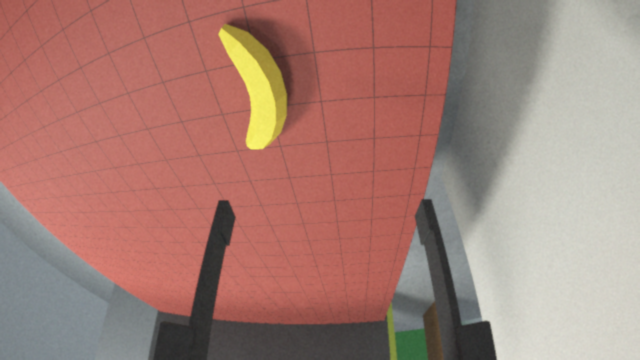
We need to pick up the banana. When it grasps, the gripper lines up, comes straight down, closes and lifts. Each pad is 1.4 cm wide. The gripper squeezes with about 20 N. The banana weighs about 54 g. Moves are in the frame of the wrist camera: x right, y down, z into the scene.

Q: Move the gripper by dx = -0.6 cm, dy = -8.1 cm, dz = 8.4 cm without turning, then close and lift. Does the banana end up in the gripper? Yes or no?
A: No

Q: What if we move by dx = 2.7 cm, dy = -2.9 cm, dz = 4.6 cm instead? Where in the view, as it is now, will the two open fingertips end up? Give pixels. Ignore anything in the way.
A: (296, 155) and (431, 155)

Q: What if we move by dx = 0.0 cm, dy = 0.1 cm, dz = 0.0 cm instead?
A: (232, 210) and (417, 209)

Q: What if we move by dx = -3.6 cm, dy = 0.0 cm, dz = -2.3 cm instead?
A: (142, 211) and (347, 215)

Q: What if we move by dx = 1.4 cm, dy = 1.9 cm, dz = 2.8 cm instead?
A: (271, 235) and (422, 233)
